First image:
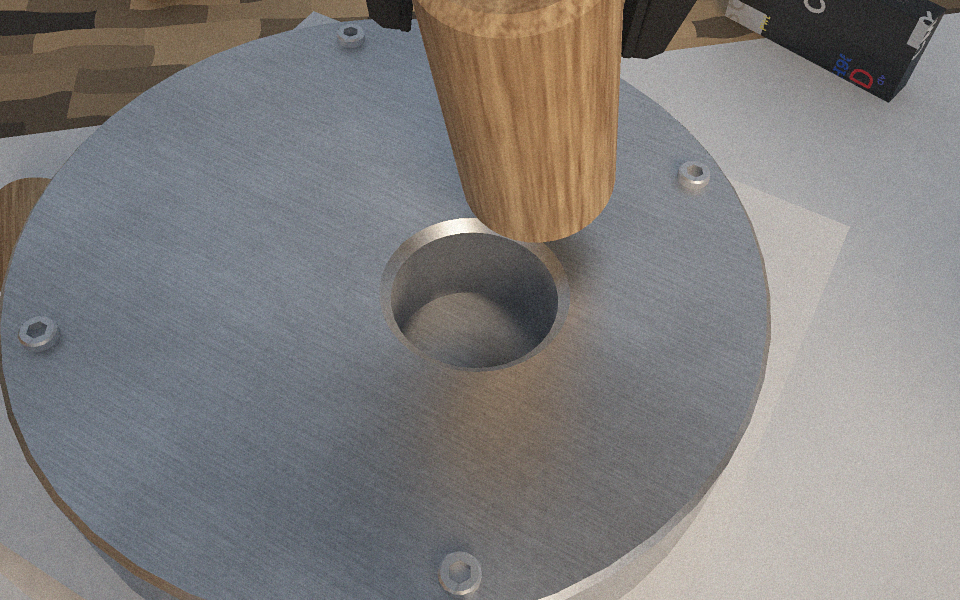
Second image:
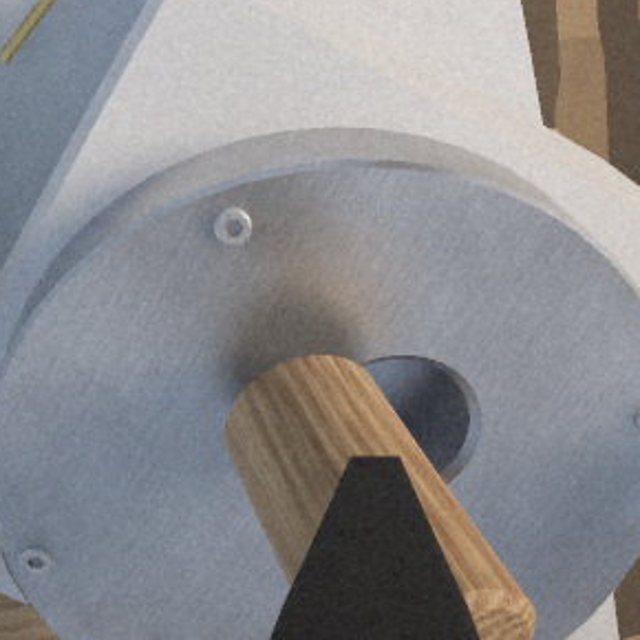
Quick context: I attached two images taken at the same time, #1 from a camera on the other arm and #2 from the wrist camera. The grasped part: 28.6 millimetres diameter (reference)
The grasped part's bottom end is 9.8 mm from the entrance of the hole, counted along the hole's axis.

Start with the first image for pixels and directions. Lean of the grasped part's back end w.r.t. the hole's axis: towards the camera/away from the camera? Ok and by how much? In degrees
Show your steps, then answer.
Tip at (538, 178)
30 mm back along its center line: (528, 82)
If it were straight, that would be at (555, 49)
The difference has a component of 29.8 px towards the camera
At about 4.11 px/mm, that's 29.8 / 4.11 = 7.3 mm
Its back end leans asin(7.3 / 30) = 14° that way, so its tip points away from the camera
=> Towards, 14°

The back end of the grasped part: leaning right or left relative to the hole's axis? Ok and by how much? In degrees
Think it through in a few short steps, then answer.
Tip at (538, 178)
30 mm back along its center line: (528, 82)
If it were straight, that would be at (555, 49)
The difference has a component of 24.4 px left
At about 6.3 px/mm, that's 24.4 / 6.3 = 3.9 mm
Its back end leans asin(3.9 / 30) = 7° that way, so its tip points right
=> Left, 7°

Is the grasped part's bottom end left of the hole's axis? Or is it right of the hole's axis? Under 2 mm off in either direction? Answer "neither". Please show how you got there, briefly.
Tip at (538, 178), hole at (475, 290)
Gap along the axis ≈ 9.8 mm
Pushed straight in, it lands at (534, 213)
Its miss has a component of 51.8 px right
Scale that way ≈ 5.26 px/mm
Offset = 51.8 / 5.26 = 9.8 mm
=> Right

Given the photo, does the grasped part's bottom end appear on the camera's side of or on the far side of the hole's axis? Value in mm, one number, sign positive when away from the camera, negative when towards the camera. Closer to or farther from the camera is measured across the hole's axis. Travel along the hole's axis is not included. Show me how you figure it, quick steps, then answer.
The first image: tip at (538, 178), hole at (475, 290)
The second image: tip at (299, 413), hole at (393, 433)
Let g be the gap along the axis, d the offset away from the first image's camera, and s the offset to the right in the first image
s ≈ 9.8 mm
In the first image it looks 21.5 mm out along the axis: 0.6 g + 0.8 d - 0.04 s = 21.5
In the second image it looks -8.8 mm out along the axis: 0.55 g - 0.33 d - 0.76 s = -8.8
Solving: g = 9.6 mm, d = 20.1 mm
=> 20.1

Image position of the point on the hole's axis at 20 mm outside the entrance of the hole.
(478, 218)

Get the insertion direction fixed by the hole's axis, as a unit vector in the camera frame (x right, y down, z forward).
[-0.04, 0.59, 0.81]

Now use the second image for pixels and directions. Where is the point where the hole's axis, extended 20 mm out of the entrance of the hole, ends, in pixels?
(414, 491)

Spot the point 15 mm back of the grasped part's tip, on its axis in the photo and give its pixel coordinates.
(329, 467)

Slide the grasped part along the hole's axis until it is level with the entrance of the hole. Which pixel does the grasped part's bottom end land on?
(293, 387)
